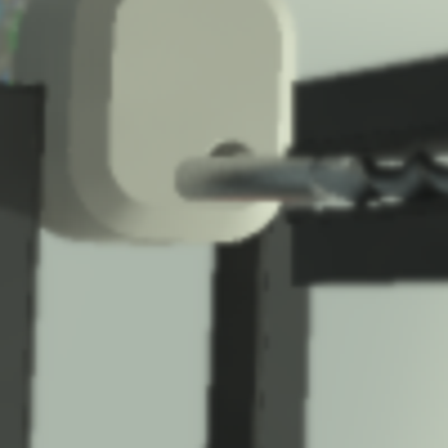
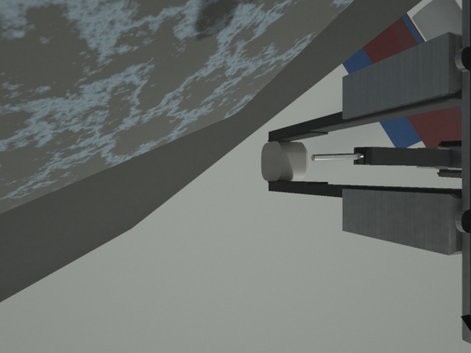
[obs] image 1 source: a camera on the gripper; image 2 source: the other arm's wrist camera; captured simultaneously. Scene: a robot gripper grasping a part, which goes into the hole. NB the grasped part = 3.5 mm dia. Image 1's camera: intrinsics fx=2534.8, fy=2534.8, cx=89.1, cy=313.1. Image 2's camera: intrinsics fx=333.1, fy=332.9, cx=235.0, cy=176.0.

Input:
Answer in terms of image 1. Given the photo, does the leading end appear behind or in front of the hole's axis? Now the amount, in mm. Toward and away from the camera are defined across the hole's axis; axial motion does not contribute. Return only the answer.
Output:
in front, 5.4 mm

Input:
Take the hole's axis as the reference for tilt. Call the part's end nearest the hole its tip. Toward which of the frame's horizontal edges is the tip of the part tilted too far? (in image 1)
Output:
Toward the top edge

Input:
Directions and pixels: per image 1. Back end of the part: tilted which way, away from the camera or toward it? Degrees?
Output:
Toward the camera, 3.1°

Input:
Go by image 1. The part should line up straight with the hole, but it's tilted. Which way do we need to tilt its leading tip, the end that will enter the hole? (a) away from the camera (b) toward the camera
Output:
b

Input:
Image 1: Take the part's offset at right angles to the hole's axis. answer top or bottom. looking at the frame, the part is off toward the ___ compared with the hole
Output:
bottom

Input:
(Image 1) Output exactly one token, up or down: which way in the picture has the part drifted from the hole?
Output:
down
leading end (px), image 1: [192, 179]
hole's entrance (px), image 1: [231, 167]
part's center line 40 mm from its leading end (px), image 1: [424, 176]
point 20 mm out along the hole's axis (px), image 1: [347, 153]
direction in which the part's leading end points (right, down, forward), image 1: [-0.33, -0.04, 0.94]
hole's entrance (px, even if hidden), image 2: [303, 167]
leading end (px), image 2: [312, 157]
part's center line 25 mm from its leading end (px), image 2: [354, 156]
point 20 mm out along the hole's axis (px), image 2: [336, 168]
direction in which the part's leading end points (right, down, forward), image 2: [-0.95, 0.05, -0.30]
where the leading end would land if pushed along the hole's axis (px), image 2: [305, 157]
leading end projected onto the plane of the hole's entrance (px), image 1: [171, 182]
